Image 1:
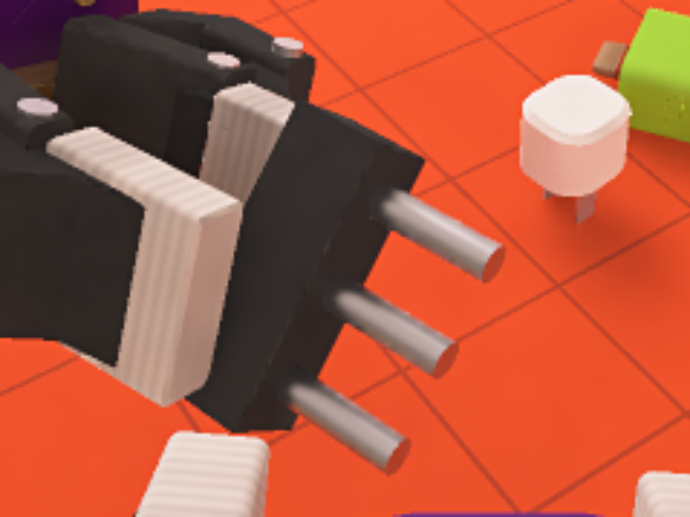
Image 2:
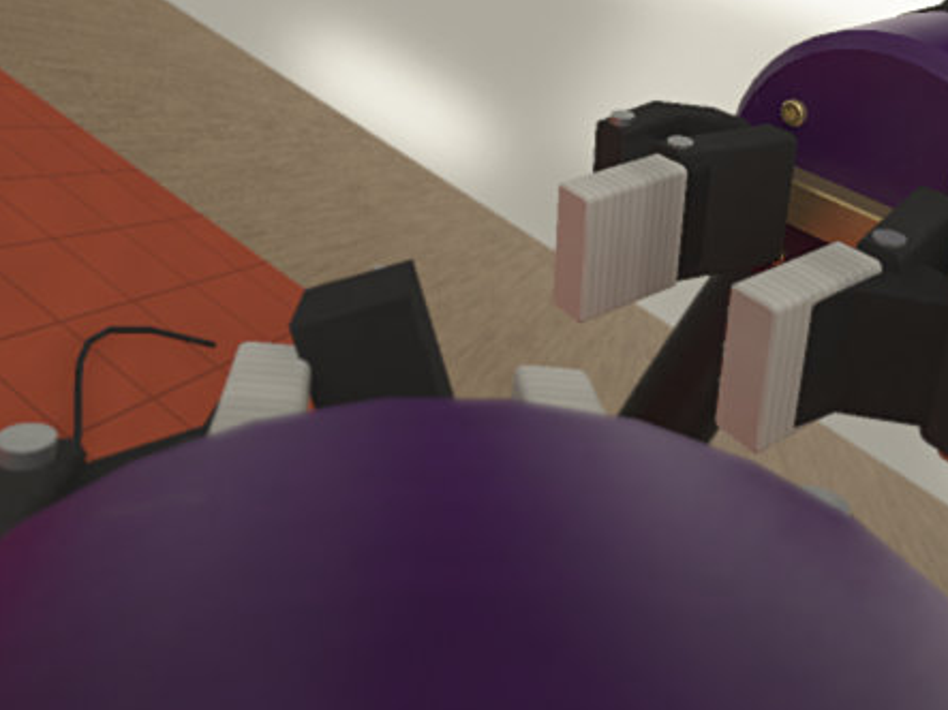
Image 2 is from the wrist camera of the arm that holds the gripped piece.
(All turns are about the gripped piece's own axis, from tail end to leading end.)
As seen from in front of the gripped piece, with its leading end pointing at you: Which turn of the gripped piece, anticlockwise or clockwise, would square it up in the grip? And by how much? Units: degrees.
anticlockwise, 22.4 degrees
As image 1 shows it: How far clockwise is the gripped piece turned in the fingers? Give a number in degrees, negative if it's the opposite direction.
22.4
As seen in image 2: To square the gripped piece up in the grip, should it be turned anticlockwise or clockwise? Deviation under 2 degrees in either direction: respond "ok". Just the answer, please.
clockwise
